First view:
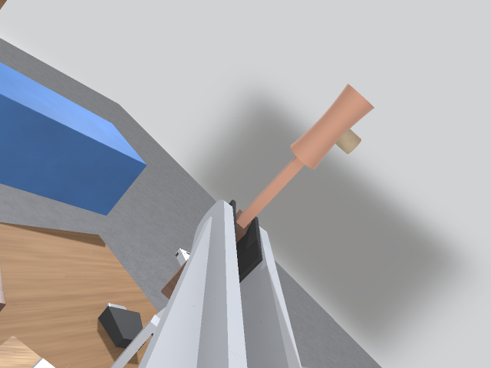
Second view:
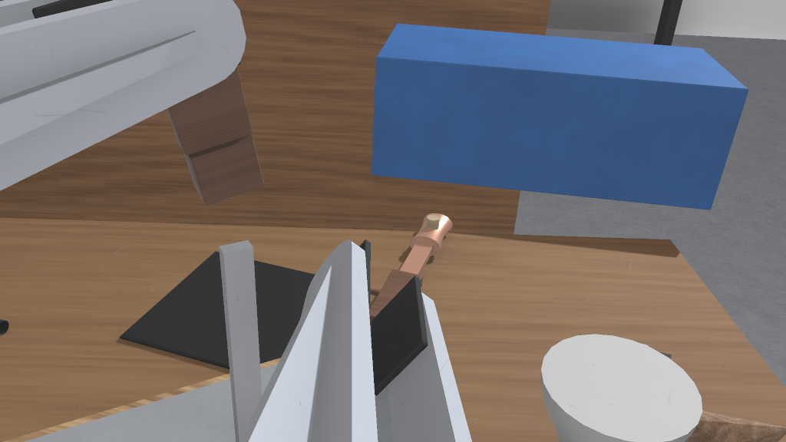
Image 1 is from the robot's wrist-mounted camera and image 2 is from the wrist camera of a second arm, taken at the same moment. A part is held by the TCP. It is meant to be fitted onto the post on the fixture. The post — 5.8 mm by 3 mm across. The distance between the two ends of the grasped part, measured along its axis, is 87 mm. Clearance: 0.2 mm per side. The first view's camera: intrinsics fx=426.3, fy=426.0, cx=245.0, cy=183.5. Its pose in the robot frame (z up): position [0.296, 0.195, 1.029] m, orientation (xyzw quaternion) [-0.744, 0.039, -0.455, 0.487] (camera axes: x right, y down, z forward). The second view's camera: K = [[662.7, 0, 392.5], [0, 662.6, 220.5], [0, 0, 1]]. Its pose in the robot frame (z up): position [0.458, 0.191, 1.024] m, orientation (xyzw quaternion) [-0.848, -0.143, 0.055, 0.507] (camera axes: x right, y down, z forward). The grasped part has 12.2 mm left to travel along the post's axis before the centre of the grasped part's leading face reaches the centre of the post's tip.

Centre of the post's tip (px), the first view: (156, 320)
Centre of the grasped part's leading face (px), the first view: (175, 292)
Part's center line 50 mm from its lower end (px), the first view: (272, 188)
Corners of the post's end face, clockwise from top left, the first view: (154, 314), (161, 319), (157, 327), (150, 321)
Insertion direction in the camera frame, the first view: [-0.64, 0.76, 0.11]
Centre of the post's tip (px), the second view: (236, 246)
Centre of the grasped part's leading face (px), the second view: (229, 186)
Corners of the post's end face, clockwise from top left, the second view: (218, 246), (248, 239), (253, 247), (223, 253)
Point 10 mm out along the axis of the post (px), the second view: (232, 200)
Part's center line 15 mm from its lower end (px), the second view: (208, 112)
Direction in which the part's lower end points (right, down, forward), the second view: [0.10, 0.81, 0.58]
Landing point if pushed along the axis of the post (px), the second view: (233, 243)
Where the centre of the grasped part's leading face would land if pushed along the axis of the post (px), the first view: (153, 318)
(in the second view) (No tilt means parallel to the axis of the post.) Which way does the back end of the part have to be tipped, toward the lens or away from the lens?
Away from the lens
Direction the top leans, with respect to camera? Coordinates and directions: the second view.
Toward the camera.
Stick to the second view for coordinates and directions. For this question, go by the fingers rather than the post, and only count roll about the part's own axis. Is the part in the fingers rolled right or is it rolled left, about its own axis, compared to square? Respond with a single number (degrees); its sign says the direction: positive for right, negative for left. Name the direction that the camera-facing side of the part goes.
-15
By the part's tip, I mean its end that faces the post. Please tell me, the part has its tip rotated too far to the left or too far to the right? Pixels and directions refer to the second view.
Too far to the right.
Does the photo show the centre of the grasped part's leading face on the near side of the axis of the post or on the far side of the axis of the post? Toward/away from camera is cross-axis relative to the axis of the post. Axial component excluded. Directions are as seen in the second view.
Far side
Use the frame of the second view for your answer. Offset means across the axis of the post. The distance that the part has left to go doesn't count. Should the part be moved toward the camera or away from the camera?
toward the camera
